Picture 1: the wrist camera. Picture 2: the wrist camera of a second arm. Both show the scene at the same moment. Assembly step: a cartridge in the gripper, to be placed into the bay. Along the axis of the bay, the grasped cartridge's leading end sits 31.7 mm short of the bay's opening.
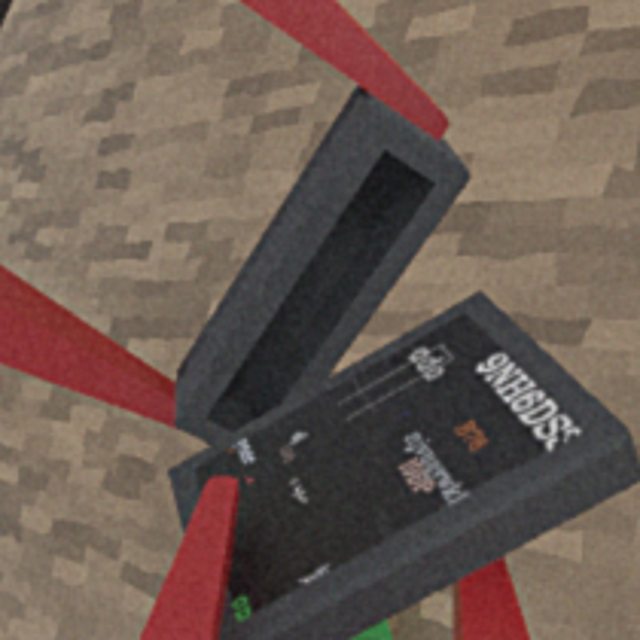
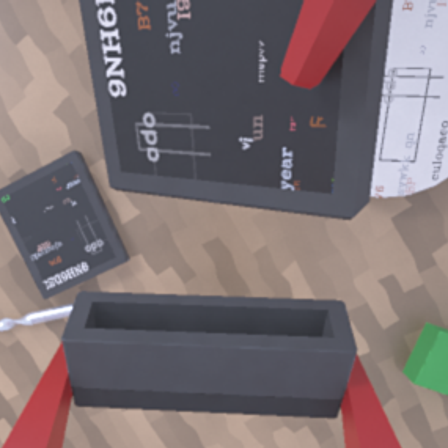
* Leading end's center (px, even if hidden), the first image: (330, 398)
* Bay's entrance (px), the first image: (313, 308)
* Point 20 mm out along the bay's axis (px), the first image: (324, 351)
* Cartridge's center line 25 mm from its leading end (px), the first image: (372, 470)
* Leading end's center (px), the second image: (226, 198)
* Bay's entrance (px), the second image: (208, 318)
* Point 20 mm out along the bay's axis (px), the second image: (211, 249)
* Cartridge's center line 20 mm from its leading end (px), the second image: (222, 98)
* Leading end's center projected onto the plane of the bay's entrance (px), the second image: (219, 315)
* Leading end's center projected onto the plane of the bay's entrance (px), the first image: (313, 324)

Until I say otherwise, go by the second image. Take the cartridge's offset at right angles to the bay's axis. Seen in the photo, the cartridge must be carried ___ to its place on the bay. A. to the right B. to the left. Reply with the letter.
B

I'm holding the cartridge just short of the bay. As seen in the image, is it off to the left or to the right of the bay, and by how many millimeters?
To the right, 2.8 mm

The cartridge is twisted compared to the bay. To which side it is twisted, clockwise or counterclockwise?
Clockwise

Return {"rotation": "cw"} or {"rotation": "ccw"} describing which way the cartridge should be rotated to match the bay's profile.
{"rotation": "ccw"}

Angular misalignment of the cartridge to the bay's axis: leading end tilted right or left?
Right

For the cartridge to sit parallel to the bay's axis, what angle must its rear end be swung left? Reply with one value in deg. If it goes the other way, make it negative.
-6

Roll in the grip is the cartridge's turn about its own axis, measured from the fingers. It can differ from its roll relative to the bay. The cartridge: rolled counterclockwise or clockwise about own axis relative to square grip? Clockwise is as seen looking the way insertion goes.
Counterclockwise

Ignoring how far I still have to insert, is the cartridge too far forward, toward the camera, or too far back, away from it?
It's too far back.

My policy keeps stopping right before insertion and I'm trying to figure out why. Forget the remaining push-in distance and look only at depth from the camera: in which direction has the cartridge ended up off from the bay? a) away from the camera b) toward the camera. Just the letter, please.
a

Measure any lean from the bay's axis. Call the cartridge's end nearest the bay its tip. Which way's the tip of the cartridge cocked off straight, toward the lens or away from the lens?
Toward

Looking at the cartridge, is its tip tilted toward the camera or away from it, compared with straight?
toward

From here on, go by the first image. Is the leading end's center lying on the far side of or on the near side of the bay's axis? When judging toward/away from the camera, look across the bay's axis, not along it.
Far side

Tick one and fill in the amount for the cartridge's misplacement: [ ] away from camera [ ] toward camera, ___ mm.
Away from camera, 3.2 mm
